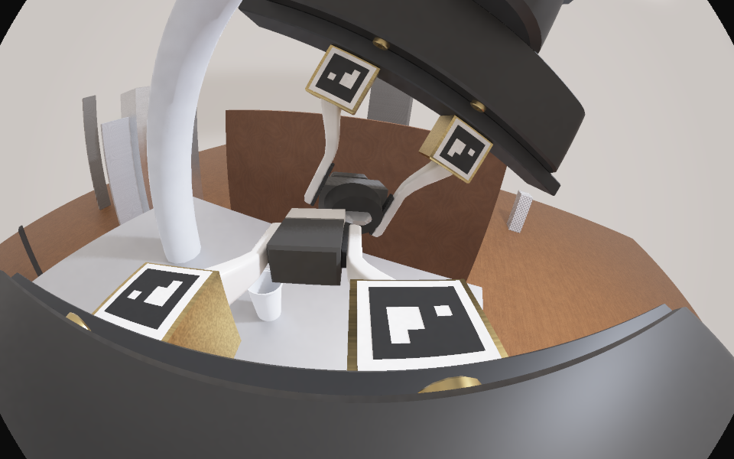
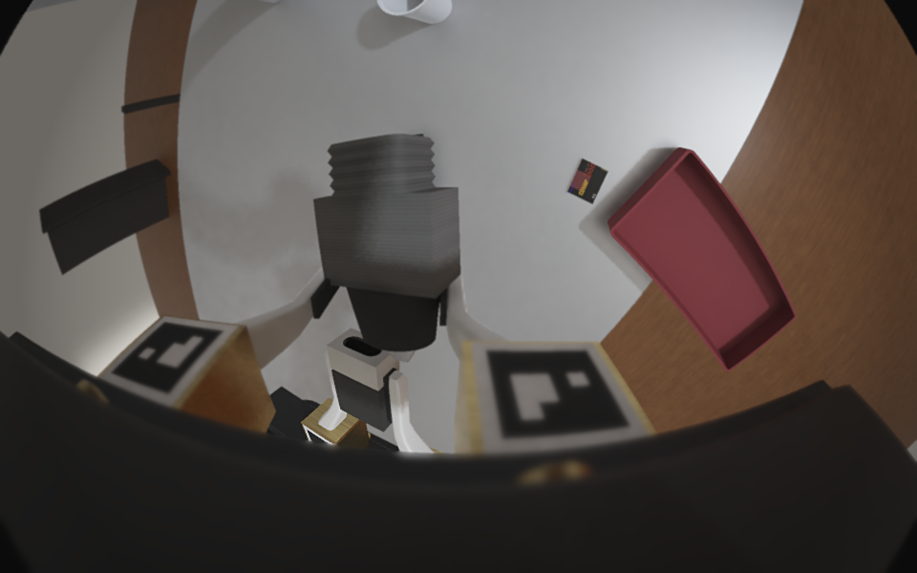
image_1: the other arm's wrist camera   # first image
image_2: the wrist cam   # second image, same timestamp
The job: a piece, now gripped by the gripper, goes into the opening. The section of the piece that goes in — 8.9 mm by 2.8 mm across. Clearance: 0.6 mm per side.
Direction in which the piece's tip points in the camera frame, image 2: [0.03, 0.93, 0.36]
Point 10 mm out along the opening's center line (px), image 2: [358, 310]

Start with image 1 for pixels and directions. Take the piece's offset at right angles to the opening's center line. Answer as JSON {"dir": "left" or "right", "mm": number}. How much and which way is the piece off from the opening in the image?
{"dir": "right", "mm": 12}
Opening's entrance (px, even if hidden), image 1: [318, 224]
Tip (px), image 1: [359, 223]
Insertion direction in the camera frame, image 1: [0.03, 0.40, -0.92]

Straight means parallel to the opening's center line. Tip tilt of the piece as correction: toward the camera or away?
As correction, the tip should be tilted 2° away from the camera.

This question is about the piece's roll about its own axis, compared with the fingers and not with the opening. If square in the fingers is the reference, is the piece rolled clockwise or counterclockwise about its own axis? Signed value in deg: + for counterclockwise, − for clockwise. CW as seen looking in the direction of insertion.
-22
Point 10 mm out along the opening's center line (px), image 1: [322, 212]
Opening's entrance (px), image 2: [362, 346]
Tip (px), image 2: [401, 359]
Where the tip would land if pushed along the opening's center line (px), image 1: [359, 224]
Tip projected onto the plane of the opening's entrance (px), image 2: [401, 363]
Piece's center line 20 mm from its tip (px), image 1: [352, 203]

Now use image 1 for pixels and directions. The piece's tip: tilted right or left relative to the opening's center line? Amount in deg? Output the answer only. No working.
6° right
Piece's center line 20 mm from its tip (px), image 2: [391, 275]
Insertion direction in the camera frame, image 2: [-0.07, 0.90, 0.42]

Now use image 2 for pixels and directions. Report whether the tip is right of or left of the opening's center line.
Right

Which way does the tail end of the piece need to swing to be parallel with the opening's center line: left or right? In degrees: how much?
4° right

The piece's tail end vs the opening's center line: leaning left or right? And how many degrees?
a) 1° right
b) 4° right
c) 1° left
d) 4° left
d
